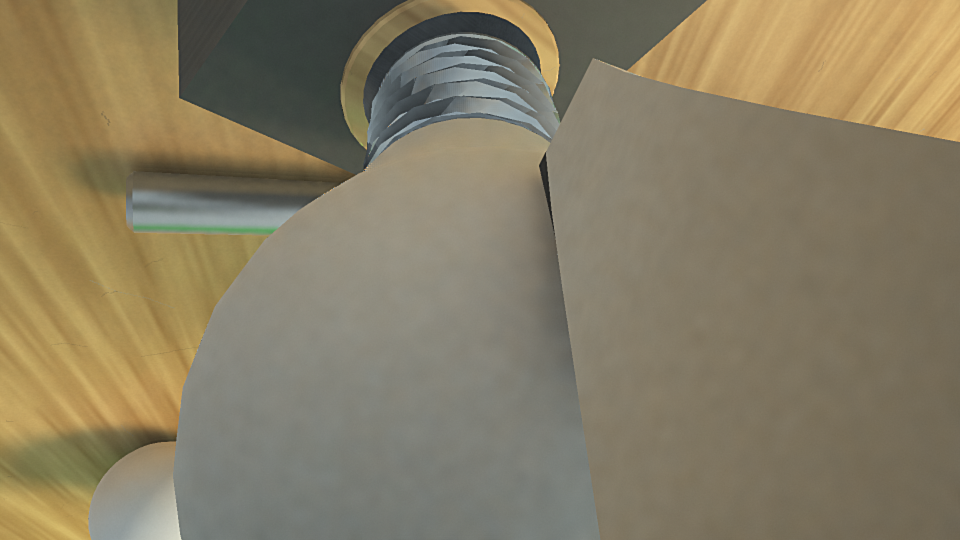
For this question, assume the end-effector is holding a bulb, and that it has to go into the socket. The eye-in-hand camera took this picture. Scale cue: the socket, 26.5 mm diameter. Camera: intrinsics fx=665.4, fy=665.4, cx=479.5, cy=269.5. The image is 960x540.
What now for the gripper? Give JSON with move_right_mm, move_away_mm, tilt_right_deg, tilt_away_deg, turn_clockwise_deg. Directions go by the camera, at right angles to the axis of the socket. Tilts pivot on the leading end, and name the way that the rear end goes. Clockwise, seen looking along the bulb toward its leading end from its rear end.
{"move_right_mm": -0.1, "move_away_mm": -0.2, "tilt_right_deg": 8, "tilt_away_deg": 19, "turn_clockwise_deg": 0}
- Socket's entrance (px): (454, 93)
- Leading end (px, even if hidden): (463, 118)
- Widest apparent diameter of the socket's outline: 183 px
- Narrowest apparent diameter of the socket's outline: 140 px
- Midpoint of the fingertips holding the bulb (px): (477, 402)
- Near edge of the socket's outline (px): (426, 19)
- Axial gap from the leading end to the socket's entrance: 0.52 cm
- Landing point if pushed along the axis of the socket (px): (455, 94)
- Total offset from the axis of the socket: 0.02 cm
